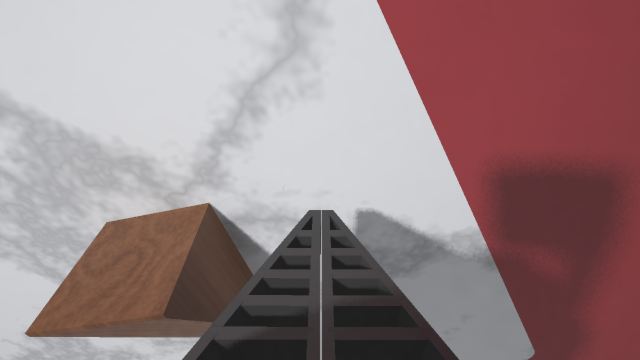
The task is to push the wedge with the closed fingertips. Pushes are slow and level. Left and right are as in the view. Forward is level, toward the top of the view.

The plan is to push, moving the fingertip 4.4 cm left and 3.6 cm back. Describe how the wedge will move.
It slides along with almost no turn.
